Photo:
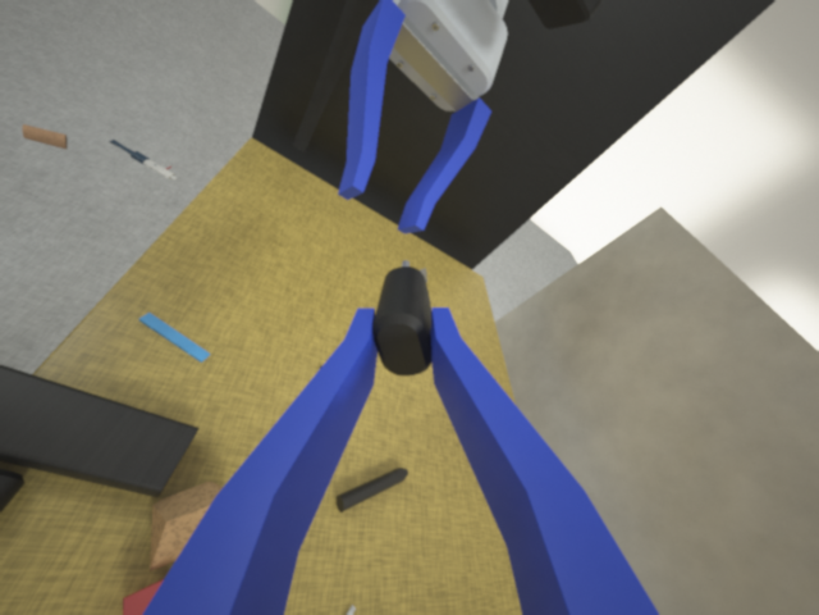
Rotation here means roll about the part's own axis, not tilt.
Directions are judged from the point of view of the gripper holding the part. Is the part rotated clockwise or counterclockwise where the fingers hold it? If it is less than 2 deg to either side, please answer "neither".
Counterclockwise

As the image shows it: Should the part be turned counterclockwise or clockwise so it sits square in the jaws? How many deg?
Clockwise, 12.6 deg

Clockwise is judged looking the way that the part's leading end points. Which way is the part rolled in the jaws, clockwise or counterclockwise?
Counterclockwise
